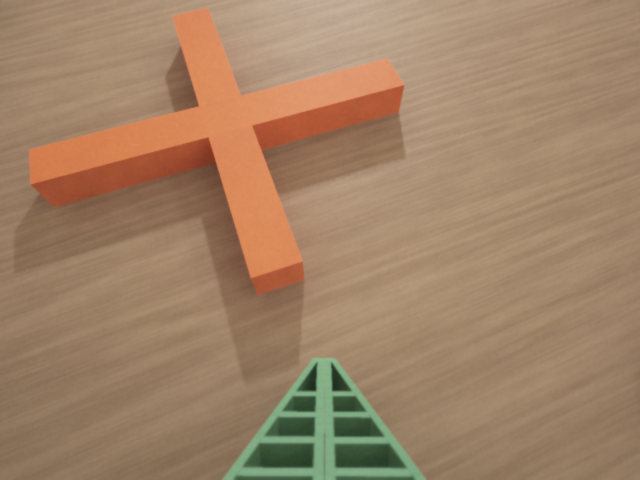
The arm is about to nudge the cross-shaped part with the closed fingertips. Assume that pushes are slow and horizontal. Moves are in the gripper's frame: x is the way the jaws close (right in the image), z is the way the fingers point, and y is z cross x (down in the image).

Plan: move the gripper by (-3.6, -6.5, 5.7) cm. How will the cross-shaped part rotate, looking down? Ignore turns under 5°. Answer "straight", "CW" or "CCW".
straight

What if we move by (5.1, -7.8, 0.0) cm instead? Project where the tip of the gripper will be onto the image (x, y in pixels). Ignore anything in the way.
(507, 119)

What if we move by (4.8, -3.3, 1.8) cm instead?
(463, 258)
